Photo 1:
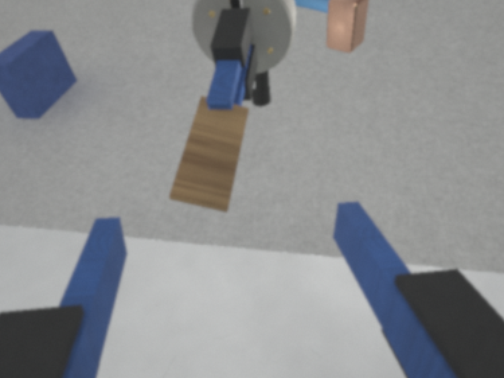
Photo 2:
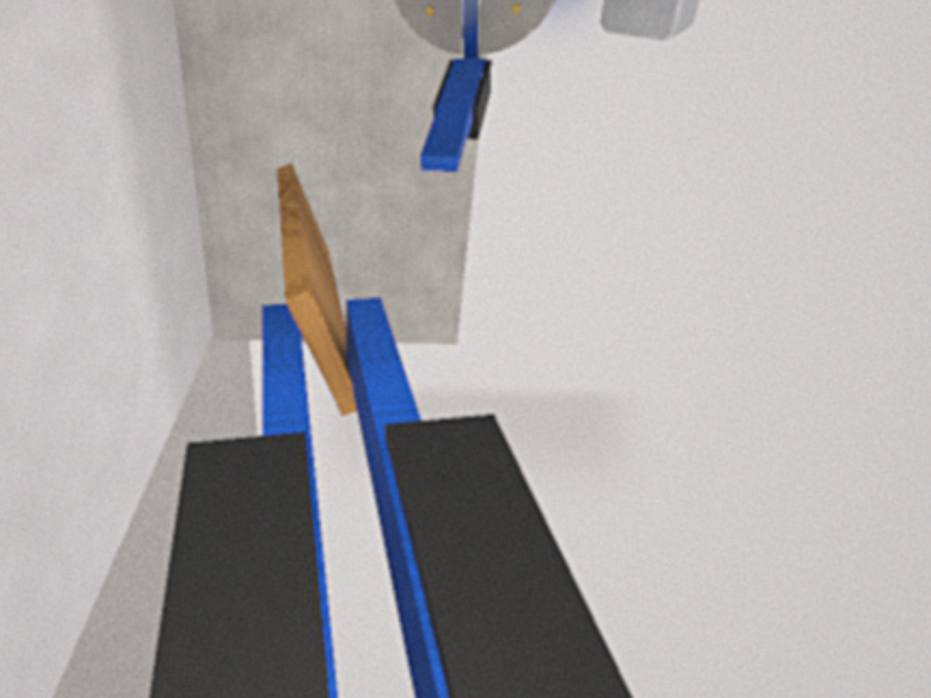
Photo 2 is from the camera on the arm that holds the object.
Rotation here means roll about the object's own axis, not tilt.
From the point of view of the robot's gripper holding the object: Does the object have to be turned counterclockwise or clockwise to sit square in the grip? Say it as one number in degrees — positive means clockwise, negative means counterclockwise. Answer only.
20
